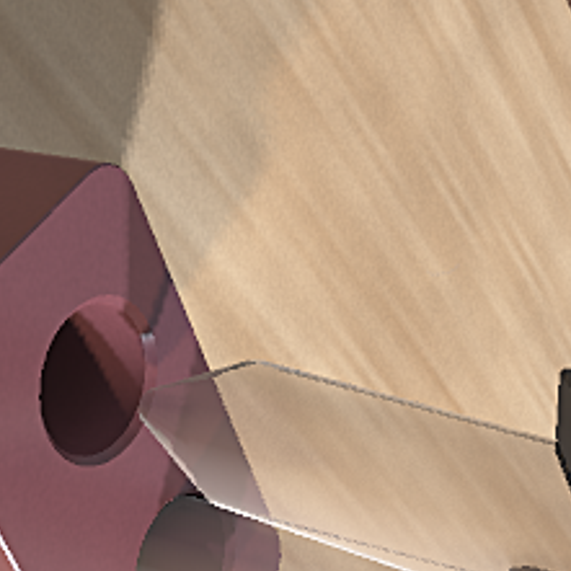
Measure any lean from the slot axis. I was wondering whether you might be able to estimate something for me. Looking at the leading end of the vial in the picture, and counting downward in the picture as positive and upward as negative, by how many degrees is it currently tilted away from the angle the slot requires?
-2.8°

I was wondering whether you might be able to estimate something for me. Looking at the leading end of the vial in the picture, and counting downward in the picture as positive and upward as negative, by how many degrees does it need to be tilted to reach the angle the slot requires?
+2.8°

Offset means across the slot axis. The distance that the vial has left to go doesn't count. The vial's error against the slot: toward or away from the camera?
Away

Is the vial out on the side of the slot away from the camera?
Yes

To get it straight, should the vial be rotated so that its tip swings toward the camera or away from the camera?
Toward the camera

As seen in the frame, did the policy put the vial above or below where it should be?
Below

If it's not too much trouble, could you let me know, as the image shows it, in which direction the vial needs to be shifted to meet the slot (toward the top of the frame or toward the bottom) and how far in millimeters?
Toward the top of the frame, 1.4 mm

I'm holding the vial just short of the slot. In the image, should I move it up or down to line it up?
up
